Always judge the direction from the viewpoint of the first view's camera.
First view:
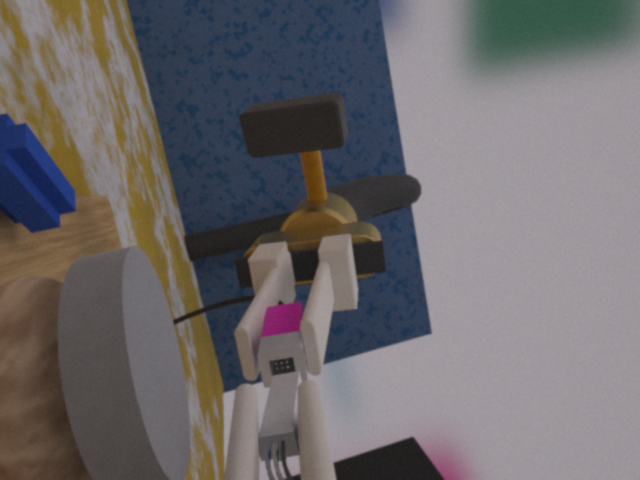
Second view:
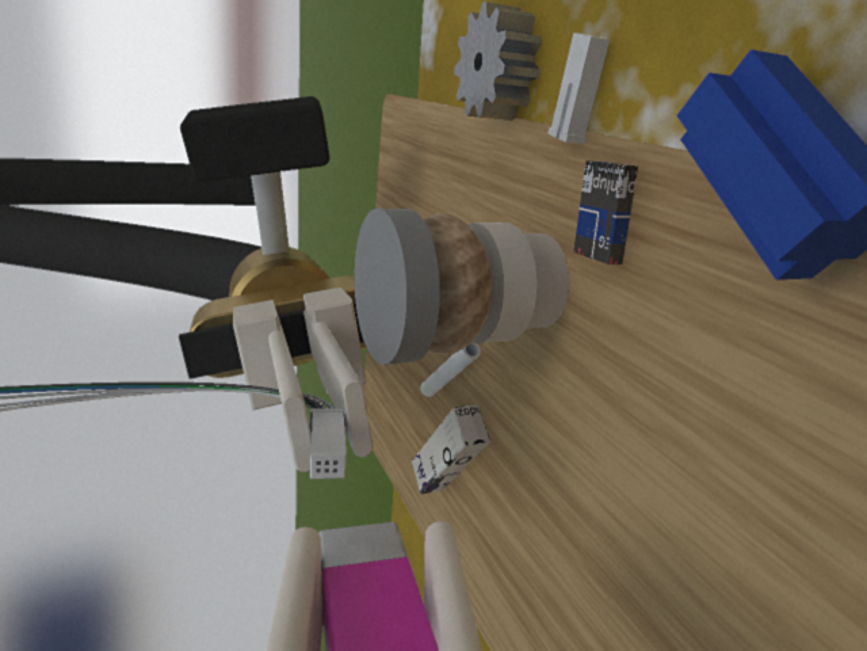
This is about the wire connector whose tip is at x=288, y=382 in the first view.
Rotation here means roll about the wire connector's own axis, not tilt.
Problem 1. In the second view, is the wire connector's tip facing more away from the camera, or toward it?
Toward

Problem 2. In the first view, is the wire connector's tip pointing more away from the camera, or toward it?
Away

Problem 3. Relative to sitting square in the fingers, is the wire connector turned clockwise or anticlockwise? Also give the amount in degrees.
Anticlockwise, 12 deg
